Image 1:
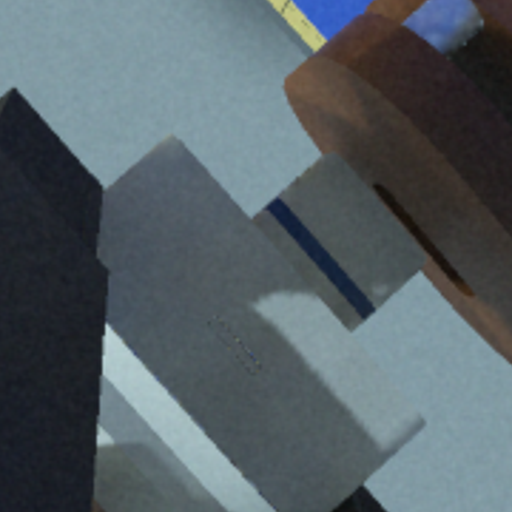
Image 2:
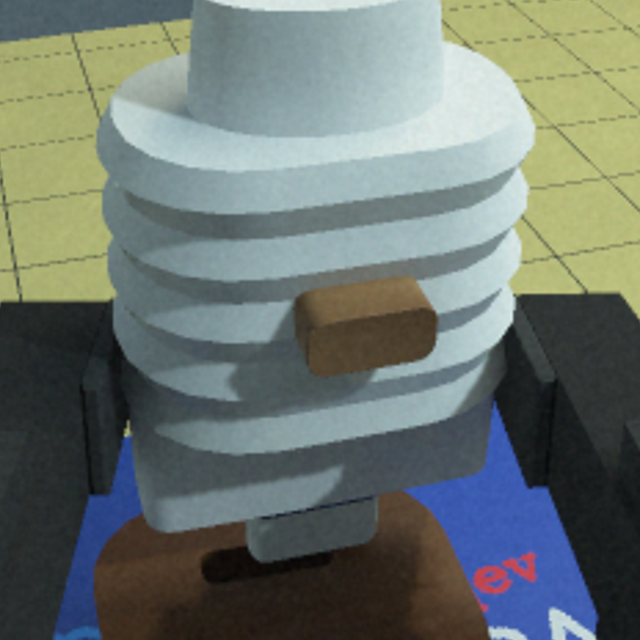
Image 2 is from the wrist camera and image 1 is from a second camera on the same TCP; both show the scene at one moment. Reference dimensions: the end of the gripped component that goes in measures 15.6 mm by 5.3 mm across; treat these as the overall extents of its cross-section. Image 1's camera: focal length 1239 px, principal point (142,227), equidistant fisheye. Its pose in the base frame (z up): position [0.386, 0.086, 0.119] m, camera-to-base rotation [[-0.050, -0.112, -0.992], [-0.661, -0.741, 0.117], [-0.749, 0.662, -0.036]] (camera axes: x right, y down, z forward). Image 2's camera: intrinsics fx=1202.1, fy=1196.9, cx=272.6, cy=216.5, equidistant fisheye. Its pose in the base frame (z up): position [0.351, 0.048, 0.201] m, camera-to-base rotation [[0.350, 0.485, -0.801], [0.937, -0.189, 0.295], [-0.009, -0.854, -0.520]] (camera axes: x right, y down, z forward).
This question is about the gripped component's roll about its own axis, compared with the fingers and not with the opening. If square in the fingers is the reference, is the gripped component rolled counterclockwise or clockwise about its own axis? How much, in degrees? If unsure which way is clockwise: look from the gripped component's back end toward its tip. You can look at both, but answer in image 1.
counterclockwise, 14 deg
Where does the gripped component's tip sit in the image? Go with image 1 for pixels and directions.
(378,206)
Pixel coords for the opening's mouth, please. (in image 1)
(423,240)
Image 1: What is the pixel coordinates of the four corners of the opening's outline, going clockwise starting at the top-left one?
(369,184), (380,182), (479,298), (463,296)
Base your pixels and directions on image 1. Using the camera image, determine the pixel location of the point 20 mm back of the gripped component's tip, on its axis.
(235,334)
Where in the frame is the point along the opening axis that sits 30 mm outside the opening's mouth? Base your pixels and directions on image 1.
(208,435)
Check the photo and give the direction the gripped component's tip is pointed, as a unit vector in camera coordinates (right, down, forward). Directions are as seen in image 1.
[0.75, -0.66, 0.04]
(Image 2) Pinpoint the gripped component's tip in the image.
(311,538)
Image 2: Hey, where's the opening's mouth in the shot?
(266,559)
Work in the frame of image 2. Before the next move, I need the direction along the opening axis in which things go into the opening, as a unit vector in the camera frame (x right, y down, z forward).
[0.01, 0.85, 0.52]
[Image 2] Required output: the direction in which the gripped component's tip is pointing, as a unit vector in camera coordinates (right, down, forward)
[0.01, 0.85, 0.52]
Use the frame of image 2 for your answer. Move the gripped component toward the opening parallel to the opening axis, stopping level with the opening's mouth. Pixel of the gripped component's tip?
(311,544)
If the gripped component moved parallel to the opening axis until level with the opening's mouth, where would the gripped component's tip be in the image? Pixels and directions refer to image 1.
(385,199)
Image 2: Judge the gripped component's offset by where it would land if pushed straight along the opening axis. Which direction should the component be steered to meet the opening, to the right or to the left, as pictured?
It should be steered to the left.
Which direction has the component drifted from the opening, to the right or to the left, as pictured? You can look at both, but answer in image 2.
It has drifted to the right.
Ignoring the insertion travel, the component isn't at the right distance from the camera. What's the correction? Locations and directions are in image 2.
Bring it closer to the camera.
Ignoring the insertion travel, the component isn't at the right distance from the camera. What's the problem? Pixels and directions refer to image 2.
It's too far from the camera.
